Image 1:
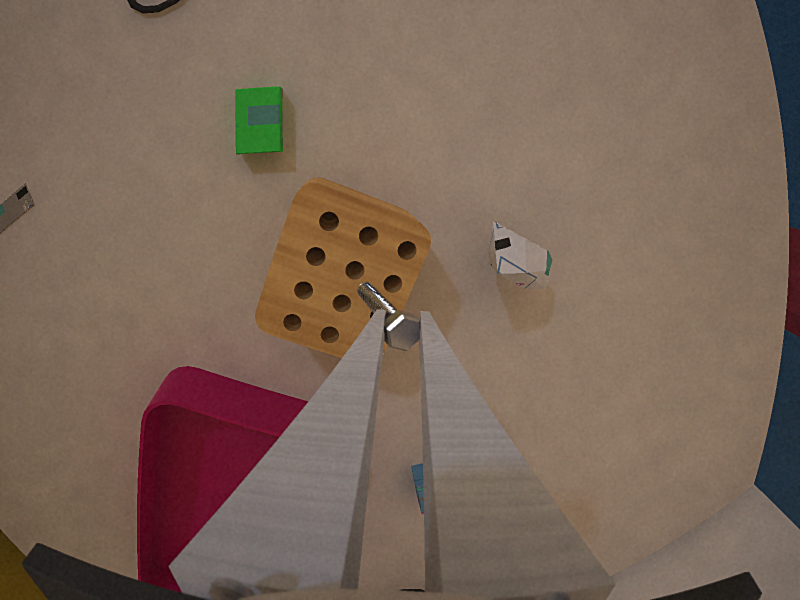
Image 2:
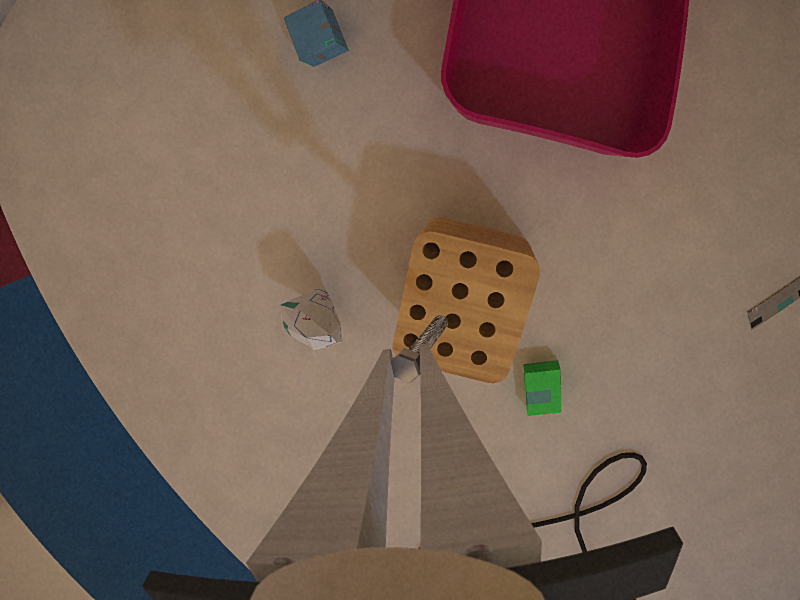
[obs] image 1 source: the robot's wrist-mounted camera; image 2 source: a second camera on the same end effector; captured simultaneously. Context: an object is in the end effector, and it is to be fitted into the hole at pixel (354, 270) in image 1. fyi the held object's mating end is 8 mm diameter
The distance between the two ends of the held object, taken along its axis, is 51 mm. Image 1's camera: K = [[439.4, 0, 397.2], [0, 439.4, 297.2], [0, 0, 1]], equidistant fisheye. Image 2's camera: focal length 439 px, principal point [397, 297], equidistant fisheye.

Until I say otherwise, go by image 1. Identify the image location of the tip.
[365, 289]
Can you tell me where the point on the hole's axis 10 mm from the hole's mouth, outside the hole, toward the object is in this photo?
[355, 276]
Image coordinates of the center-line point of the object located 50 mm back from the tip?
[404, 333]
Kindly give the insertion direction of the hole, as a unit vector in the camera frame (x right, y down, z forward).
[-0.14, -0.33, 0.93]
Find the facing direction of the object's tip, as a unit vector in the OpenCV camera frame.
[-0.34, -0.32, 0.89]
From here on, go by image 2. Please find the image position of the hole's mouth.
[452, 321]
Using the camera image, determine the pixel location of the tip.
[441, 321]
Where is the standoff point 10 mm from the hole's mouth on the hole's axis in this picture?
[451, 328]
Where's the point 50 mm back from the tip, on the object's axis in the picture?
[404, 368]
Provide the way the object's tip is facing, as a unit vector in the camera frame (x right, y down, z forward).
[0.38, -0.34, 0.86]
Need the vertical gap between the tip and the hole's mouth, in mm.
12.9 mm
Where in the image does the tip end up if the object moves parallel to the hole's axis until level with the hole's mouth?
[443, 312]
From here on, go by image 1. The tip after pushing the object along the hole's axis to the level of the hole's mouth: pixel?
[363, 281]
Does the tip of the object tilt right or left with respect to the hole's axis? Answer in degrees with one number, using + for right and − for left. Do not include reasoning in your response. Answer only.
-12
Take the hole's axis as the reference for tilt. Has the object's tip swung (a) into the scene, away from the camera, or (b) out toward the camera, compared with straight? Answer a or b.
b
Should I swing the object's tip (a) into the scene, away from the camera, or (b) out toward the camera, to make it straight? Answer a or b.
a
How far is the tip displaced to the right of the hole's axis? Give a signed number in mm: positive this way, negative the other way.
+3.1
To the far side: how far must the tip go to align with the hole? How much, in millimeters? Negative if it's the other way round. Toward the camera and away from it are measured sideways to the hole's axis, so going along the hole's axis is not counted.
-6.1
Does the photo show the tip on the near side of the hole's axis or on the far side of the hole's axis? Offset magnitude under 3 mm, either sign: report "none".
far side
